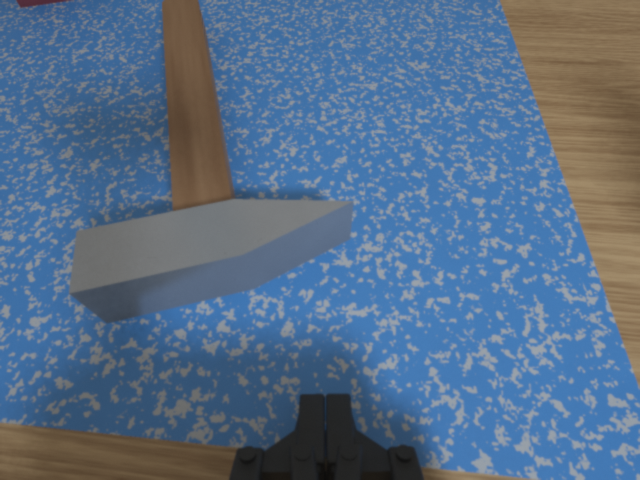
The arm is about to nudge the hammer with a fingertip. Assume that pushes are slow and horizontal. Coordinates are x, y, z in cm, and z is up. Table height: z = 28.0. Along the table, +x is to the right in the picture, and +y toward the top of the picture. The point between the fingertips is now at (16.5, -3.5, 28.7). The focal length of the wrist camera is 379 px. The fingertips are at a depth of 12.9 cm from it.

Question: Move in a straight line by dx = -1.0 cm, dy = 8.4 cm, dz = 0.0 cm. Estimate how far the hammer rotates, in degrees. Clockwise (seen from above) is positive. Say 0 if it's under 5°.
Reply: -27

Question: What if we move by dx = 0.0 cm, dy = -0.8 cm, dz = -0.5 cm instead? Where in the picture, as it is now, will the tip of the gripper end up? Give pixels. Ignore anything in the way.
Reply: (325, 435)

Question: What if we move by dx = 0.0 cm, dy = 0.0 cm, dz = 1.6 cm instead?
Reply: (325, 398)
